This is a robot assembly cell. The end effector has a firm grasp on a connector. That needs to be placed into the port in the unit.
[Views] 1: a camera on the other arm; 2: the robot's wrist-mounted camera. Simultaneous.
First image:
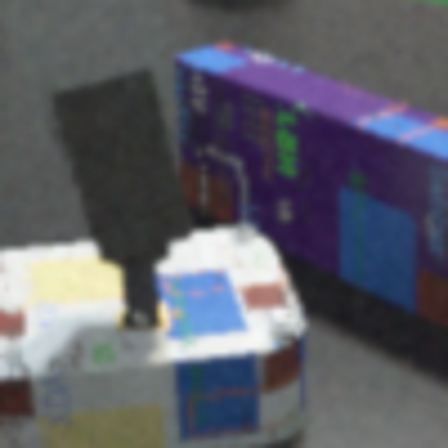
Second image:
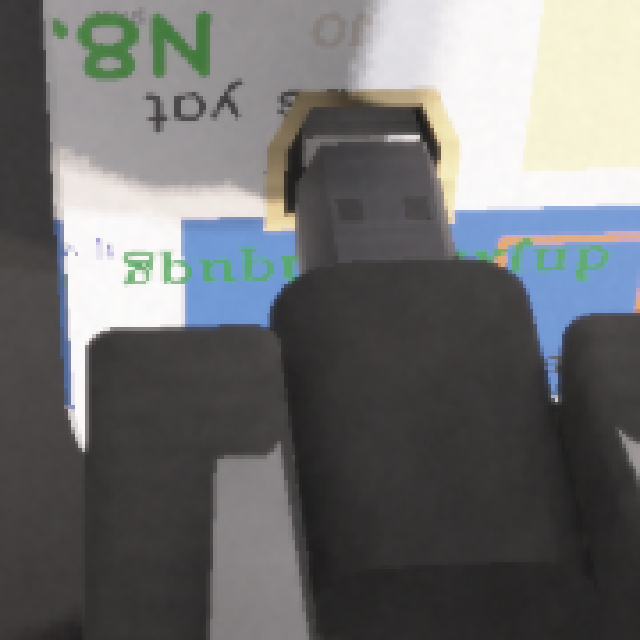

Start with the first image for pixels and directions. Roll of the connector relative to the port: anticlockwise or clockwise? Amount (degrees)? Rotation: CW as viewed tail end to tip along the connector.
0°

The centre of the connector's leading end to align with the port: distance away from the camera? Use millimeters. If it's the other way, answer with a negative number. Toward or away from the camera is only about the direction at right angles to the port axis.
0.0

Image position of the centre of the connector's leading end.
(141, 307)

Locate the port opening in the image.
(141, 318)

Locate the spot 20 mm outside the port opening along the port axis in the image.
(135, 227)

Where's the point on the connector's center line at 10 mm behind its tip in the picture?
(137, 262)

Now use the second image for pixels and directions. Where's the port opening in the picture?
(362, 160)

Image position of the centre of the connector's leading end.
(367, 189)

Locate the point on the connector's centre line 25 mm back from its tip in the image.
(427, 544)

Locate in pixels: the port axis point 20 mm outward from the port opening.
(406, 425)

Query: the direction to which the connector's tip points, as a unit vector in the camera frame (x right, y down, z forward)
[-0.05, -0.67, 0.74]

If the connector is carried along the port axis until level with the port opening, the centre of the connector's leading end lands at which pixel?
(363, 160)

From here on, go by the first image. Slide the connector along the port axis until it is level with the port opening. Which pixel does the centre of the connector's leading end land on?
(141, 318)
